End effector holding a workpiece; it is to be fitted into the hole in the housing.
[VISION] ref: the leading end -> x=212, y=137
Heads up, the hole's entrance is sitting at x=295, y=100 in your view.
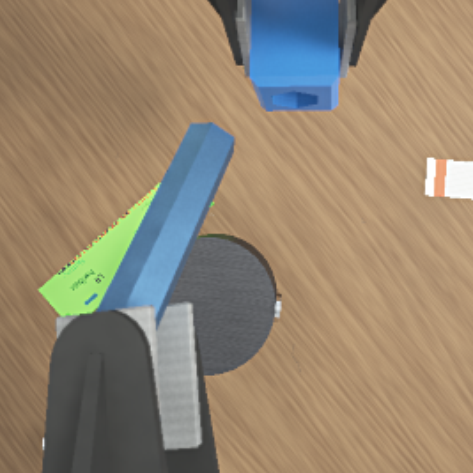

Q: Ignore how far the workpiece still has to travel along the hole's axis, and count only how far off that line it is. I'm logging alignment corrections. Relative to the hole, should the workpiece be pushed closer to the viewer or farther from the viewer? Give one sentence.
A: It should be pushed farther from the viewer.
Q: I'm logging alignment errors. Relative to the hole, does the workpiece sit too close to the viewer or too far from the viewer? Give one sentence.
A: It sits too close to the viewer.
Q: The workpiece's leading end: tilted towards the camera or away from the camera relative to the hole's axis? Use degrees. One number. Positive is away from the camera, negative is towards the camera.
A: +21
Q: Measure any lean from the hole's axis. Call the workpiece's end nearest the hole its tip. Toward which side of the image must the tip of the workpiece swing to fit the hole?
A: Left
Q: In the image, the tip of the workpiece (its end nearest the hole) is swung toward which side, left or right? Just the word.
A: right
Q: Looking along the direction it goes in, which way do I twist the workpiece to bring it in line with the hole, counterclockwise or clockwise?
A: Twist it 8° counterclockwise.
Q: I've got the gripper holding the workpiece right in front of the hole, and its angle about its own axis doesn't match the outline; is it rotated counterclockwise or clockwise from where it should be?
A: It's rotated 8° clockwise from where it should be.
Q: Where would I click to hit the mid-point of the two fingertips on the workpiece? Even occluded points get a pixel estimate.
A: x=128, y=309
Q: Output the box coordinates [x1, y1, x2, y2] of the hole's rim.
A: [271, 91, 318, 107]
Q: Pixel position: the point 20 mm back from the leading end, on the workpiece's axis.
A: x=184, y=198
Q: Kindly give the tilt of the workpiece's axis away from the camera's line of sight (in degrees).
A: 58
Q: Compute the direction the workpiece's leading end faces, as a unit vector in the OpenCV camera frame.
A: [0.27, -0.80, 0.54]
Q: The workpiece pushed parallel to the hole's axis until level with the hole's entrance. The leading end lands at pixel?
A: x=214, y=94
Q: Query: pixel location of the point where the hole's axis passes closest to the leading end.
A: x=295, y=142
